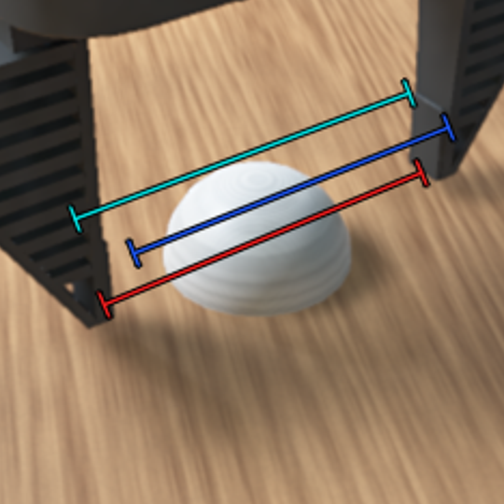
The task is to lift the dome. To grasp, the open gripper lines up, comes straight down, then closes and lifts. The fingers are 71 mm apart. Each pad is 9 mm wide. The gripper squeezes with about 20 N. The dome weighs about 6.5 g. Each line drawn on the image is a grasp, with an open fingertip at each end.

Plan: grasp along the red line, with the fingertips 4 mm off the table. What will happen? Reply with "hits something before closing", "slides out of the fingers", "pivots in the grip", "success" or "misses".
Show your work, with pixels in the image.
Open fingertips: [104, 304] and [421, 172]
Way in: clear.
The fingers overlap it by 13 mm from their tips.
Width at the pads: 32 mm
Once gripped, the pads press on it about 15° from head-on.
Weight: about 6.5 g
Center of mass: [257, 227], 1 mm horizontally from the middle of where it's gripped
The pads can hold that.
Answer: success
